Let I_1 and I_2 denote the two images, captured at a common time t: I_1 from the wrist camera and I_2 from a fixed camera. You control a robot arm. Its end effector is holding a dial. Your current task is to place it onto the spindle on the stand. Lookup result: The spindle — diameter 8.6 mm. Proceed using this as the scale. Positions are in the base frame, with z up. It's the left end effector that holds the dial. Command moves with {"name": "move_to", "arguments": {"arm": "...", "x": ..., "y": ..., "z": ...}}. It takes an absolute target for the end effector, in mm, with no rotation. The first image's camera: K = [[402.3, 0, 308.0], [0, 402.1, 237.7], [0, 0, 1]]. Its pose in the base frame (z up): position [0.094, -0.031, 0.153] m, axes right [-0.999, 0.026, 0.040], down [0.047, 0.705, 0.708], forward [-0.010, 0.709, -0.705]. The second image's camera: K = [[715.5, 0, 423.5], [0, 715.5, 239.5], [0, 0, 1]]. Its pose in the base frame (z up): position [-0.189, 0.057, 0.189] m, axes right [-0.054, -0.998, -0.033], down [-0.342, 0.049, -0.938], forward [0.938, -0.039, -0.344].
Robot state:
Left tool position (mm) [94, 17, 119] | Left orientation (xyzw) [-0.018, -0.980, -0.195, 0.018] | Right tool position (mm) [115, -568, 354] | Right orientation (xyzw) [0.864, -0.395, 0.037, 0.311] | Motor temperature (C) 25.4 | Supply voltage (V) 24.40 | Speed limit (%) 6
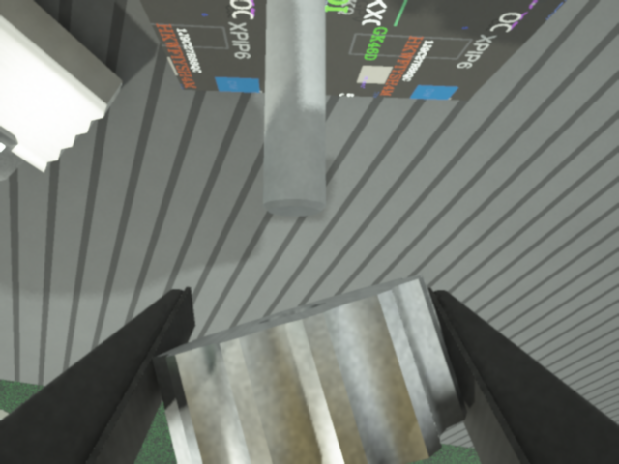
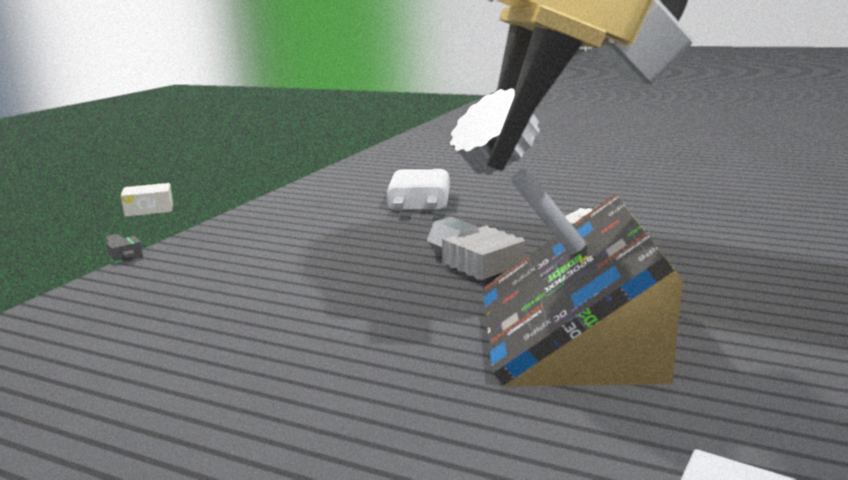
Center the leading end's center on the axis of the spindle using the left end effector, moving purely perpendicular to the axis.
{"name": "move_to", "arguments": {"arm": "left", "x": 94, "y": 19, "z": 117}}
